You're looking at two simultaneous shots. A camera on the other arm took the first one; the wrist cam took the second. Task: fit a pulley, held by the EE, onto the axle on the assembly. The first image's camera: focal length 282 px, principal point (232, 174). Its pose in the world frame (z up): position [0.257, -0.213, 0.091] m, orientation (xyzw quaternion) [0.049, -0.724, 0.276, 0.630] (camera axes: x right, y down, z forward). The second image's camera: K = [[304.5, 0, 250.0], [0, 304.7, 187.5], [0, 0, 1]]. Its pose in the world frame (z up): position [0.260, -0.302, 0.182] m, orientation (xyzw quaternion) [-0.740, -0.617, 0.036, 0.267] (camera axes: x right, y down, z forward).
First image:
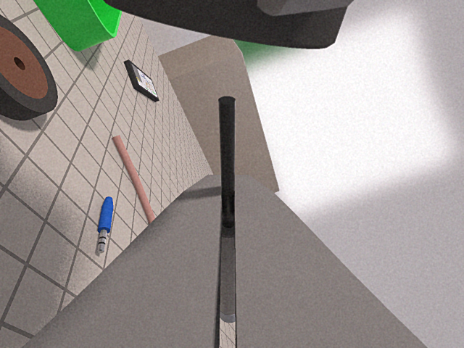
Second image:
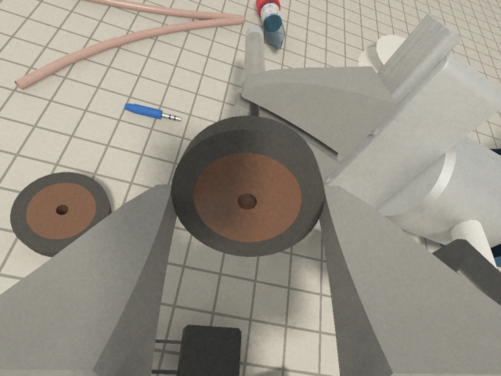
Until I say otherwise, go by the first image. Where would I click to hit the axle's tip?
(226, 99)
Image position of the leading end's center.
(222, 20)
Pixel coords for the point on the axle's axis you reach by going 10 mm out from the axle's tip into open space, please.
(226, 57)
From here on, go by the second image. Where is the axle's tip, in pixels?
(254, 150)
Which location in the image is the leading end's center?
(249, 181)
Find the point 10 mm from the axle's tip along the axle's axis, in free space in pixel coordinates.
(254, 168)
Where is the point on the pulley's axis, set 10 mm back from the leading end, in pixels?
(247, 198)
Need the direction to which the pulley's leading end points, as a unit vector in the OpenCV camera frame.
[0.04, -0.54, 0.84]
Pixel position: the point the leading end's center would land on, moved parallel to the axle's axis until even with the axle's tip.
(249, 150)
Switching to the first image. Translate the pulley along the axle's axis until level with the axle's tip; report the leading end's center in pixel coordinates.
(223, 96)
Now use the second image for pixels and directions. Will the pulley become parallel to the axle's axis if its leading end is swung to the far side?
no
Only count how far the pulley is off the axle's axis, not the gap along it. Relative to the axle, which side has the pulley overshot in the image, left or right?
Left
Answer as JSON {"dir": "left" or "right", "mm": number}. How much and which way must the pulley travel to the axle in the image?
{"dir": "right", "mm": 2.0}
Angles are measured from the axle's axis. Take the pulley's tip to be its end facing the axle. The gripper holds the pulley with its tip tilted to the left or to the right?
The tip is tilted to the right.
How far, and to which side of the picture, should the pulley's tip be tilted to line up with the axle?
2° to the left
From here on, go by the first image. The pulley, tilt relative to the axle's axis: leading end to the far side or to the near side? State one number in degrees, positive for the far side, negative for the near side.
-8
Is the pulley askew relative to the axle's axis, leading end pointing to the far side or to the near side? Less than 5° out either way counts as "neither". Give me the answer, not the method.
near side
